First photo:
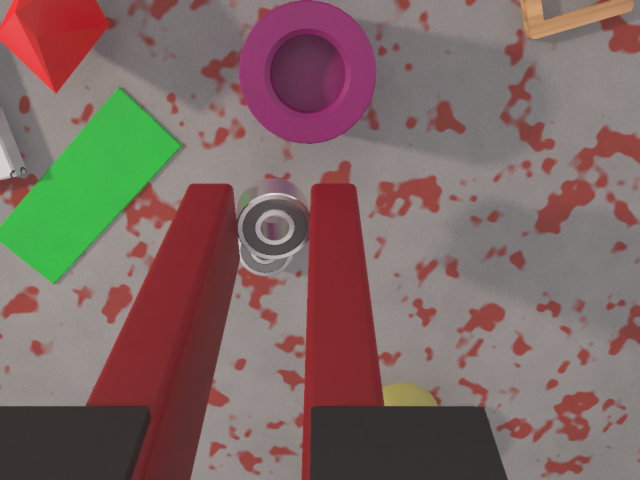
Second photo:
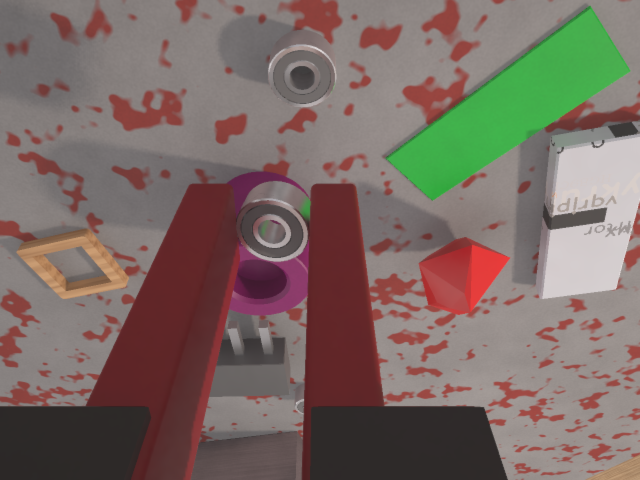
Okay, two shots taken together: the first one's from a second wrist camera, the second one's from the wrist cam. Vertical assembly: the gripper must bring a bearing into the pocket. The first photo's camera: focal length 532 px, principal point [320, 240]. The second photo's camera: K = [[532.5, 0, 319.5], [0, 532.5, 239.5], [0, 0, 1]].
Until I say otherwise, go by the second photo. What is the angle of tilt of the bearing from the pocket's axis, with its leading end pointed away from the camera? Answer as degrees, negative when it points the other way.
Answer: 9.7
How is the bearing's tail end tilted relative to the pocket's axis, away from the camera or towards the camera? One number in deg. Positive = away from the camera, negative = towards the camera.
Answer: -9.7
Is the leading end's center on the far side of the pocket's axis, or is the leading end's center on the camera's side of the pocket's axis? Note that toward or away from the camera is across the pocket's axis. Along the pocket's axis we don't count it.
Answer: camera's side
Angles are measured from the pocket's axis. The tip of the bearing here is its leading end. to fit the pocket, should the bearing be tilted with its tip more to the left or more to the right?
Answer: left
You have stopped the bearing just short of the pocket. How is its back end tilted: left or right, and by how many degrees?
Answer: Left, 9.2°
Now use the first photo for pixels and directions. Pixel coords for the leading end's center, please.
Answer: [272, 211]
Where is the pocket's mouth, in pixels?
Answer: [307, 75]
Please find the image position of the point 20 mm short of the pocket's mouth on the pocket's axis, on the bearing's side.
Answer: [305, 79]
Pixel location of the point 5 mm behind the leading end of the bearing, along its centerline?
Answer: [274, 221]
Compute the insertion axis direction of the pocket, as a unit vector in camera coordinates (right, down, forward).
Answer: [0.00, -0.33, 0.94]
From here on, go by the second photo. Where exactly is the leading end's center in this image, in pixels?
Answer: [279, 212]
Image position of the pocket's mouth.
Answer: [256, 283]
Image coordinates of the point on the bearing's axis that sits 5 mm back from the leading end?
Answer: [274, 224]
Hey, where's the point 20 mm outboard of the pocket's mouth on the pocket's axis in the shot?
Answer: [249, 342]
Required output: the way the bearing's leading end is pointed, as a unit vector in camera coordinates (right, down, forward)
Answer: [0.14, -0.56, 0.82]
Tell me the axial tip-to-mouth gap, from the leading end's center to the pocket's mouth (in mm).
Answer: 4 mm
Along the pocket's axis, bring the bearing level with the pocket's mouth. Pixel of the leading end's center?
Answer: [280, 200]
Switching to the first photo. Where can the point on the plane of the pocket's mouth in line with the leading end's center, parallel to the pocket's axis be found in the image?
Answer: [274, 206]
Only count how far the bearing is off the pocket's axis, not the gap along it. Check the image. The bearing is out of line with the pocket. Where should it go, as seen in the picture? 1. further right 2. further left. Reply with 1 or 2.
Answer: 1
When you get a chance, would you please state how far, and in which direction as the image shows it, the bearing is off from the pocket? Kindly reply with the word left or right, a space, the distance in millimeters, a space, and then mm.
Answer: left 8 mm
